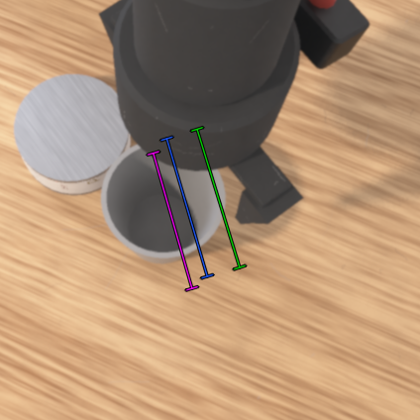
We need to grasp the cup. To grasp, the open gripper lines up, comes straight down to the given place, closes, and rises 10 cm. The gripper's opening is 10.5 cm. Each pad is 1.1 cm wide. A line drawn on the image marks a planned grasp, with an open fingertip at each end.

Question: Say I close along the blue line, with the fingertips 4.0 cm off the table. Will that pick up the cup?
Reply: Yes.
